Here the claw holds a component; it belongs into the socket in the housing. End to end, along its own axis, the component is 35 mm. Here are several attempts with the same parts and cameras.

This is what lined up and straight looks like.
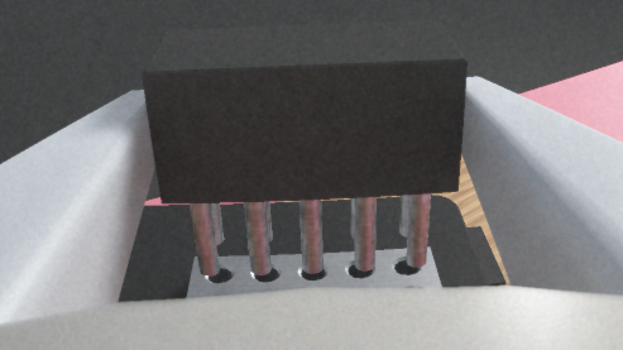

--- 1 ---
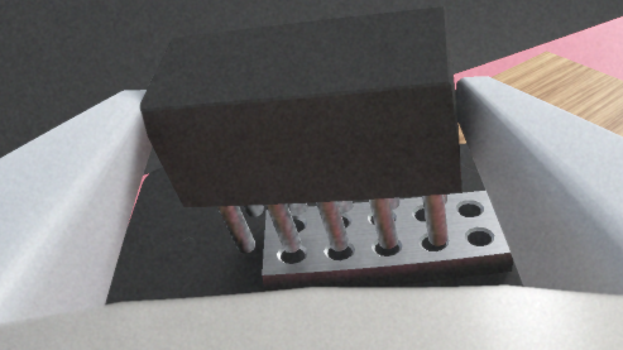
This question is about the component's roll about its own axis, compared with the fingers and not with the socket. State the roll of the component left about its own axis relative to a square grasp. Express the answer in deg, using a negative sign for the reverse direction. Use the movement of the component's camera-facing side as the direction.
9
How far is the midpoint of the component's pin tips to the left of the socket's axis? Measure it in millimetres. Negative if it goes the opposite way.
7.1
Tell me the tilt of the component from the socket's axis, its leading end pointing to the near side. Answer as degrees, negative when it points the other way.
-11
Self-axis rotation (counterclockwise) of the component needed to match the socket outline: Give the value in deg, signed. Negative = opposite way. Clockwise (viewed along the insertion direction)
10
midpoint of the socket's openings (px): (384, 231)
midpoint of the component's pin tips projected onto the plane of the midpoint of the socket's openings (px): (343, 244)
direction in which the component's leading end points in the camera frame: [0.20, 0.78, 0.59]

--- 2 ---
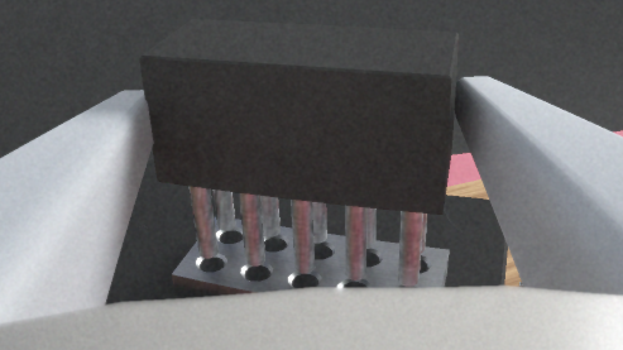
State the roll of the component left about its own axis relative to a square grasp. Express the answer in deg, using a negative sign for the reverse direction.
16
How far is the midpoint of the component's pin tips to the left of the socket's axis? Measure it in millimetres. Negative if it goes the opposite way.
0.1
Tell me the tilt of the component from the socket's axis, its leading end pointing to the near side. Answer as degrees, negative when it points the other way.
0
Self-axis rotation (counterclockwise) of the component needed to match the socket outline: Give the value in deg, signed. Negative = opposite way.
-3
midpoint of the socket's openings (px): (312, 264)
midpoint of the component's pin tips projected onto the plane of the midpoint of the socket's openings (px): (312, 264)
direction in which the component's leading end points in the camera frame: [0.03, 0.93, 0.37]

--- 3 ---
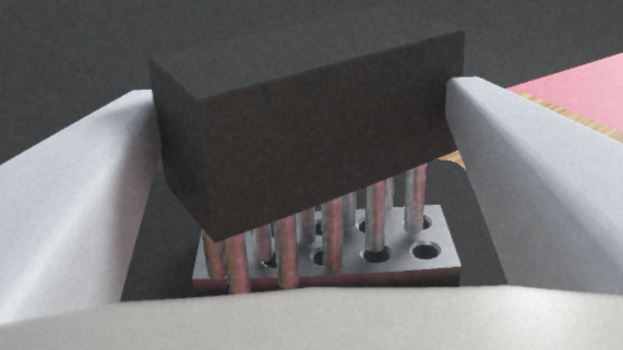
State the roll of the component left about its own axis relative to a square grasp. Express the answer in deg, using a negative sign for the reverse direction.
-31
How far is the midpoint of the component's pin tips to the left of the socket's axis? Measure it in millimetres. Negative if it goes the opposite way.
1.0
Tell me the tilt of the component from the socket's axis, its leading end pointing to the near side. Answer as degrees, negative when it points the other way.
0
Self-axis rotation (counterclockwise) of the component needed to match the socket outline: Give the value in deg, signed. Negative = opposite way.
-31
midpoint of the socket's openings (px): (325, 241)
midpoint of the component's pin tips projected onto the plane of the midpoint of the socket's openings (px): (319, 255)
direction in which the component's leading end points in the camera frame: [0.03, 0.93, 0.37]

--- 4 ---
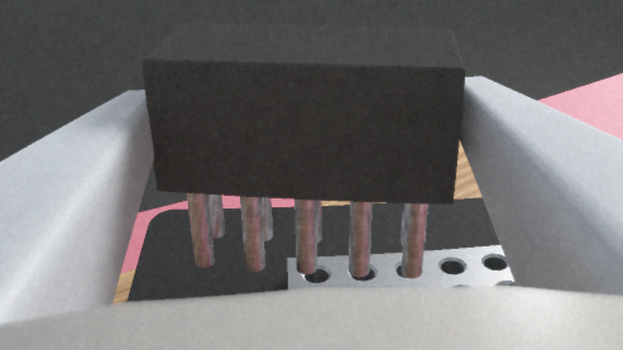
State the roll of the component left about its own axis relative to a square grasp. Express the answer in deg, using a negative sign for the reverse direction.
7
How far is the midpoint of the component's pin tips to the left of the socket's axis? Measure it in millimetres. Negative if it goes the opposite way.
17.0
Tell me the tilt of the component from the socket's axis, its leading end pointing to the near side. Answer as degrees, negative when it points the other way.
0
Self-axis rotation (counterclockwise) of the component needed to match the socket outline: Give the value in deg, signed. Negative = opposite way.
8
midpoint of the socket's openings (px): (412, 283)
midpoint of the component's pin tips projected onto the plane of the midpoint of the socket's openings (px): (309, 294)
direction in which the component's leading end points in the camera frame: [0.00, 0.93, 0.36]

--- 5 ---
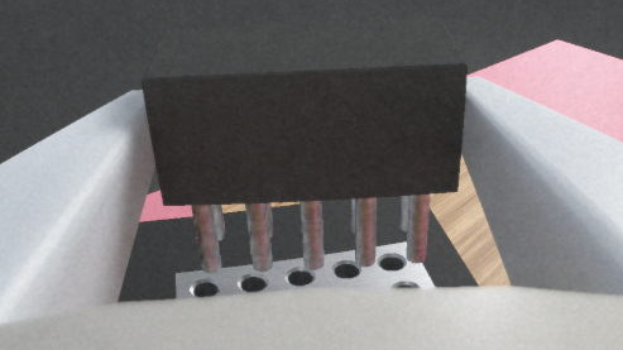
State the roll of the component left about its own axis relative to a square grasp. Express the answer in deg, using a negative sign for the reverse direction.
0
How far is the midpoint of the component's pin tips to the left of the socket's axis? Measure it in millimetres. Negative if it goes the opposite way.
-1.8
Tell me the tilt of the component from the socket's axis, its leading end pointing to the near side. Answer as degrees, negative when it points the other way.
-3
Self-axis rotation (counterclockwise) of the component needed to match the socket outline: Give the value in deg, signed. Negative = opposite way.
9
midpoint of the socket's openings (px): (304, 291)
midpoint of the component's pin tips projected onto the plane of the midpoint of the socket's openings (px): (314, 280)
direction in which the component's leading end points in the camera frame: [0.03, 0.91, 0.42]

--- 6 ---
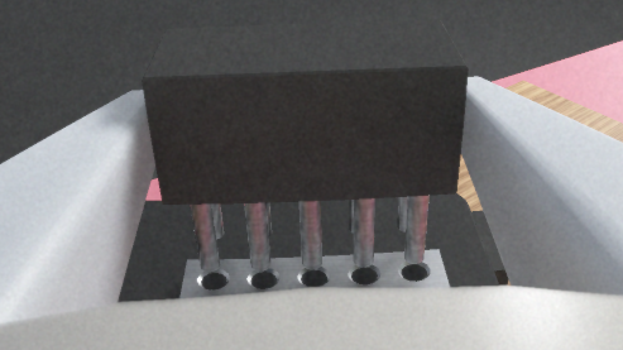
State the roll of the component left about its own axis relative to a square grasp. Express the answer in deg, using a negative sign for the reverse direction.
0
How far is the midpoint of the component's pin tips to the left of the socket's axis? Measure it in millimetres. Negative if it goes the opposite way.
0.2
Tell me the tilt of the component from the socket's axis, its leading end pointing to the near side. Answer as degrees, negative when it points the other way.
-1
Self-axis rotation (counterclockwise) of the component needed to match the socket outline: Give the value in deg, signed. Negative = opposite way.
0
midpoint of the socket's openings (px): (314, 293)
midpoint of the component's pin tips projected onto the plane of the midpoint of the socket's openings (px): (312, 260)
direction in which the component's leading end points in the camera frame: [0.02, 0.91, 0.42]

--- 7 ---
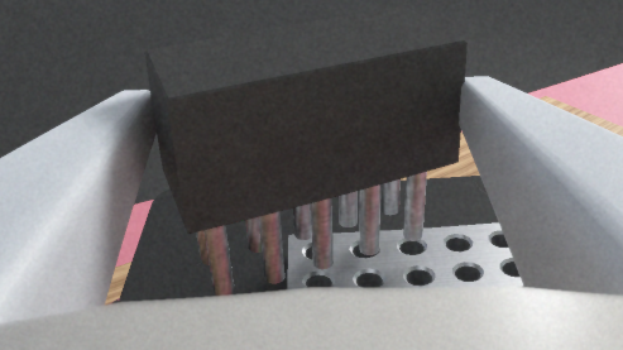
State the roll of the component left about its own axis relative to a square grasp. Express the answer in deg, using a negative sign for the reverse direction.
-21
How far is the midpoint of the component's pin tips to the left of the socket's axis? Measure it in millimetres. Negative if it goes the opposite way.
16.6
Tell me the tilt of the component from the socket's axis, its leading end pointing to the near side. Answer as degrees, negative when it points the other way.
-2
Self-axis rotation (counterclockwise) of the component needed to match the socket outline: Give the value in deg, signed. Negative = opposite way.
-21
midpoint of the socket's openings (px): (415, 260)
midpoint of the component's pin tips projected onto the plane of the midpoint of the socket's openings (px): (314, 265)
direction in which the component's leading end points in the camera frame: [0.03, 0.91, 0.41]
